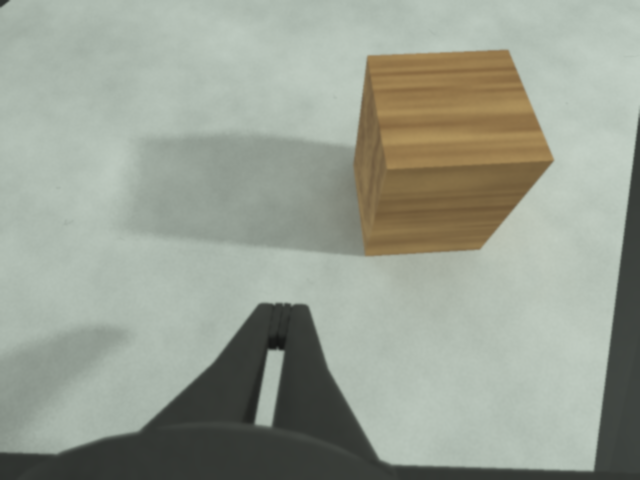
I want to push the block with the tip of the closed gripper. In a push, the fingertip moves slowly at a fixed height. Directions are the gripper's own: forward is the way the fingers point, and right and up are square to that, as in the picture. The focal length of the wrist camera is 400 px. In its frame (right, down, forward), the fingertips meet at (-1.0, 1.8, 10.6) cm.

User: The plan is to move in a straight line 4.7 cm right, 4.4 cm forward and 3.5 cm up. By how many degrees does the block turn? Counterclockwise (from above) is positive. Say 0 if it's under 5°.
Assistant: 0

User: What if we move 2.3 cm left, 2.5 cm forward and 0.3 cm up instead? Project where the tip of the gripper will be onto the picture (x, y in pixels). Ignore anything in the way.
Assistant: (219, 255)

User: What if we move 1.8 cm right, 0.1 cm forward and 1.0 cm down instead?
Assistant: (348, 338)

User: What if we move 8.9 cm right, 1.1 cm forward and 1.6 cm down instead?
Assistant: (582, 341)

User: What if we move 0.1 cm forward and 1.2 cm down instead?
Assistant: (284, 344)

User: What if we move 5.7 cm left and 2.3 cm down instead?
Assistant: (88, 370)

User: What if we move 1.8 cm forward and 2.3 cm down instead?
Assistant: (290, 335)
